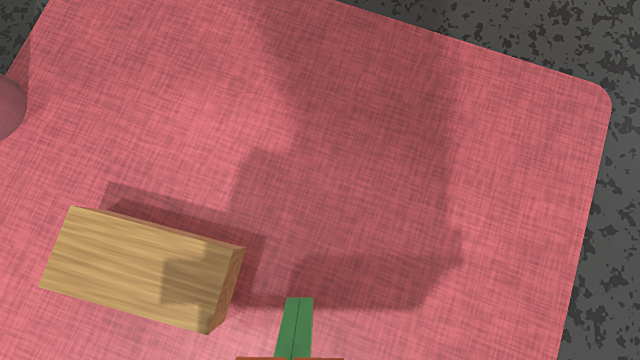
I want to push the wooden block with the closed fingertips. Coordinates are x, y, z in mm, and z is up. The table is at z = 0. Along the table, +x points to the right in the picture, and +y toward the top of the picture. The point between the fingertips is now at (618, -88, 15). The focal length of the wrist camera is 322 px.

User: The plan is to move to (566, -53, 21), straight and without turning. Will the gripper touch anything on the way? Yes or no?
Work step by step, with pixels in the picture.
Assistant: Path of the gripper's tip: (300, 308) to (184, 228)
Height above the table: 15 mm to 21 mm
After 29 mm, a finger hits the wooden block at (232, 259).
Answer: Yes

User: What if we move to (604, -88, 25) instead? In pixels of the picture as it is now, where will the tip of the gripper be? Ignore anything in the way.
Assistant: (265, 313)

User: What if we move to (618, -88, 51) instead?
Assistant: (292, 330)
